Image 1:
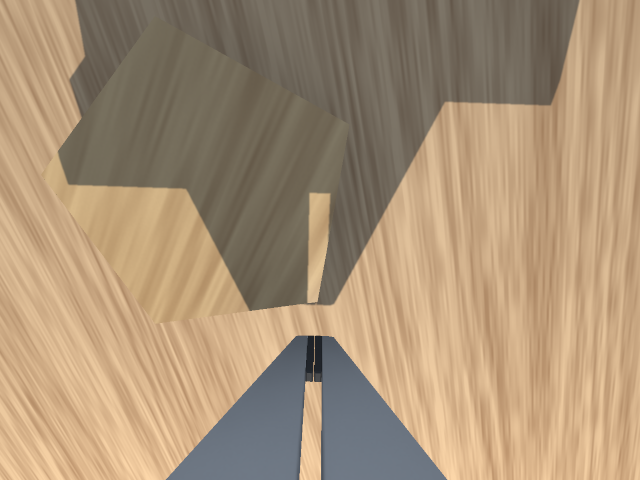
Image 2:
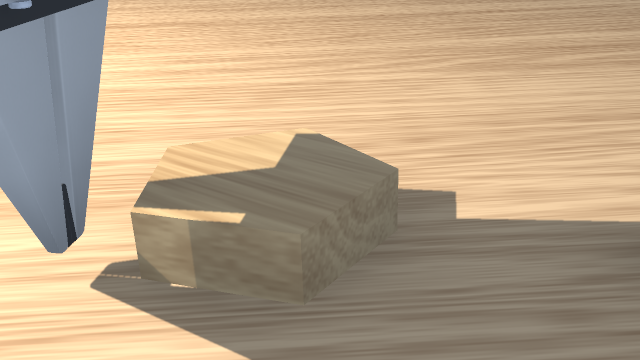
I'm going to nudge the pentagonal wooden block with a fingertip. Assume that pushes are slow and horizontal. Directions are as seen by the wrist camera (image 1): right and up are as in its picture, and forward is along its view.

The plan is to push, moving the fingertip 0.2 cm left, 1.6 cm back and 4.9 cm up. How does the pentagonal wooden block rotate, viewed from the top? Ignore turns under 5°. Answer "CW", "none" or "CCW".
CCW
